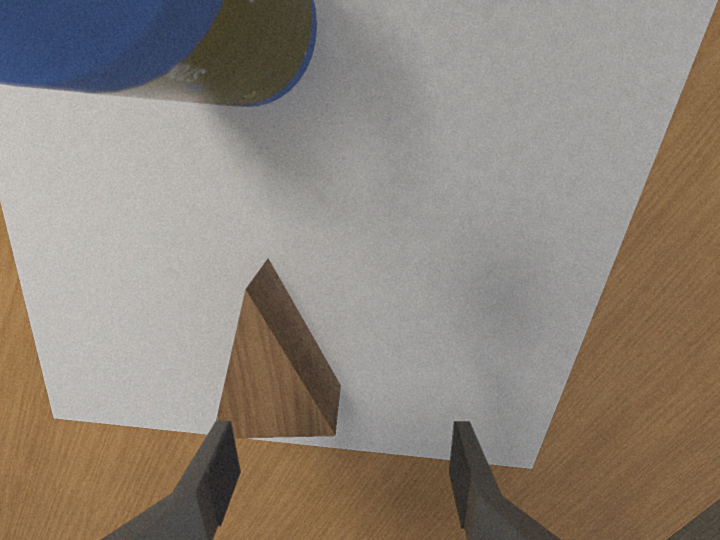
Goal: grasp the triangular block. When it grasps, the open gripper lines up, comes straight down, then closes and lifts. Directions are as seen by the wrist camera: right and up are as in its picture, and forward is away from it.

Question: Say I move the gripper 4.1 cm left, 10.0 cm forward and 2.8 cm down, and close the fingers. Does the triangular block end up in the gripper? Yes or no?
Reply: No

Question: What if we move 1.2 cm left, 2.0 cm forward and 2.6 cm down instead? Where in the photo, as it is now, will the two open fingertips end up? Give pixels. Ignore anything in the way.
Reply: (222, 488) and (406, 489)

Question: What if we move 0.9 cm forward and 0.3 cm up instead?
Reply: (244, 425) and (444, 426)
